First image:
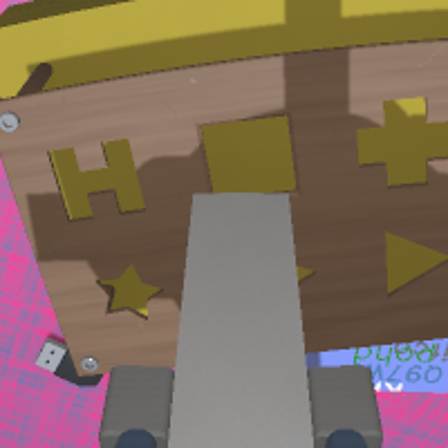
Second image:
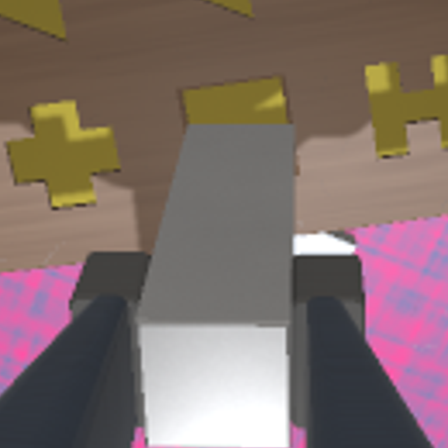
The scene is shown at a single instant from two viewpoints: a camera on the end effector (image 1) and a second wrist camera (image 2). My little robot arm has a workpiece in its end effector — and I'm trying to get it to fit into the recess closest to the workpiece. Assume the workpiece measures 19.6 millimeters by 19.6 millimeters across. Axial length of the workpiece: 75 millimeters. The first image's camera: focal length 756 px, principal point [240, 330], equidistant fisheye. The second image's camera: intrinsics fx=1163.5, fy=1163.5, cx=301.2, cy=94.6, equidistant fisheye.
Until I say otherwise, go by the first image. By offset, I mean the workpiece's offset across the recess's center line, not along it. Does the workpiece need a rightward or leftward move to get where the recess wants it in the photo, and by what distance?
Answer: Rightward, 1.8 mm
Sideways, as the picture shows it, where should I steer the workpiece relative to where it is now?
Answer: Further right
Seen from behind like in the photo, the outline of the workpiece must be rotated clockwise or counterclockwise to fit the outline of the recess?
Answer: counterclockwise
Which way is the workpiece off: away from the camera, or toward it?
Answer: away
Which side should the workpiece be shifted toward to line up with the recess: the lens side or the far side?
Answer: the lens side
